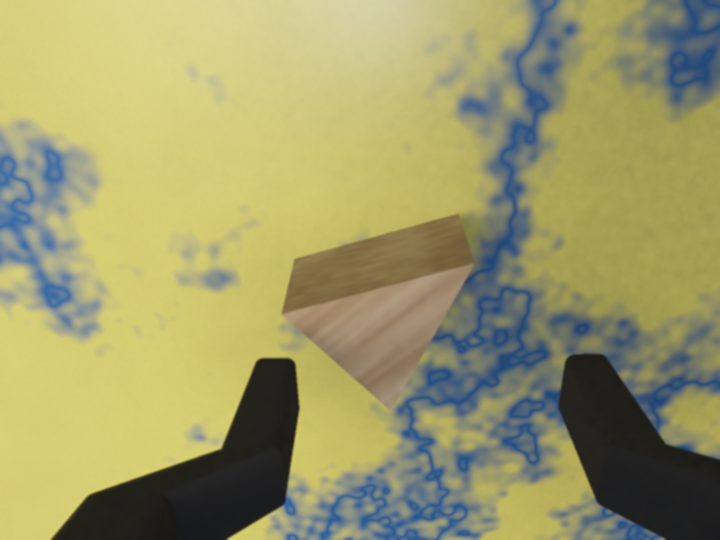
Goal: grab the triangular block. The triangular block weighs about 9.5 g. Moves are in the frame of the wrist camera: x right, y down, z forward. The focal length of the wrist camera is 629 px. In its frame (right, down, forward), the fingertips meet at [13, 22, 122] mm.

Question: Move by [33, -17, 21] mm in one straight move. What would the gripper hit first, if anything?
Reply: The triangular block

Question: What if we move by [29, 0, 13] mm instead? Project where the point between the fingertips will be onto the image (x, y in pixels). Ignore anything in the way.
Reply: [556, 374]

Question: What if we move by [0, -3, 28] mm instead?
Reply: [416, 350]
